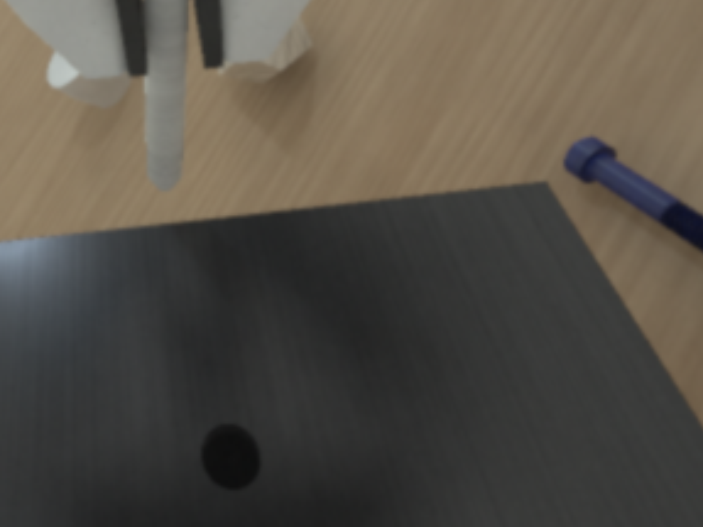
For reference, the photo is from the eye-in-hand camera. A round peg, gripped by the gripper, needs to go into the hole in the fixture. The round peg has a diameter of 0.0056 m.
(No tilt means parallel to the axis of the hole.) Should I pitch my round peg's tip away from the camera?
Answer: No.
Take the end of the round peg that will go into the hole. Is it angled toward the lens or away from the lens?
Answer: Away from the lens
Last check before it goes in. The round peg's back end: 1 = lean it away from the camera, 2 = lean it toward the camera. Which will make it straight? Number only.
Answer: 1
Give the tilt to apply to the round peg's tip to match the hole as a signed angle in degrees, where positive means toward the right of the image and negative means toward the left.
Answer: +5°
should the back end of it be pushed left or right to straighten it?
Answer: left
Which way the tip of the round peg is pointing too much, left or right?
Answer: It points too much to the left.
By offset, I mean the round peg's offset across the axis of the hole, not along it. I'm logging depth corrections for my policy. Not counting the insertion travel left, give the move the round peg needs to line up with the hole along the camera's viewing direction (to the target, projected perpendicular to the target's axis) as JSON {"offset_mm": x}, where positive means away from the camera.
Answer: {"offset_mm": -38}
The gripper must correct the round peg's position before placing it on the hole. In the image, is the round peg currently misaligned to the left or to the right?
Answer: To the left
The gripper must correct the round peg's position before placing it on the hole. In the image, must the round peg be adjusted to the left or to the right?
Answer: To the right
